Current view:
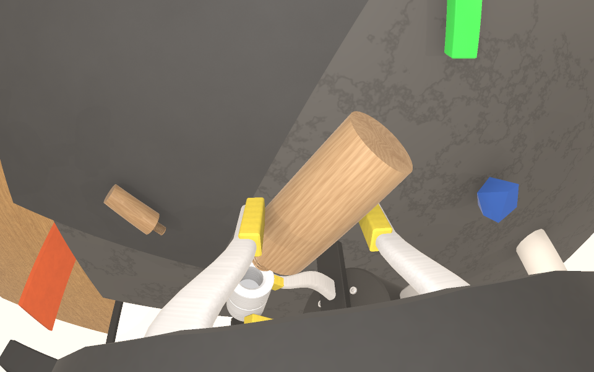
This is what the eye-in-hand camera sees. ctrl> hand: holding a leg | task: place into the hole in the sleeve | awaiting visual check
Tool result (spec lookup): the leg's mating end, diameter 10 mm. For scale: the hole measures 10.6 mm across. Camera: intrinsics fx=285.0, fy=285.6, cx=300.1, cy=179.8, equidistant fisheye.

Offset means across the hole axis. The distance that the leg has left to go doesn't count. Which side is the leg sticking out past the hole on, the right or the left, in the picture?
right
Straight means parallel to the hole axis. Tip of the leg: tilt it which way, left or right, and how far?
19° to the right
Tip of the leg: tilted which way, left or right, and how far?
19° to the left
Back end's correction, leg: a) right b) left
b
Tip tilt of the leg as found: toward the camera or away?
As found, the tip is tilted 2° toward the camera.
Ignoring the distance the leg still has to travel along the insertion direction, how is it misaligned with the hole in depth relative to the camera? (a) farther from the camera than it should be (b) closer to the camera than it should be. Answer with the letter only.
a
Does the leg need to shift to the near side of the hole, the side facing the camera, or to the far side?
near
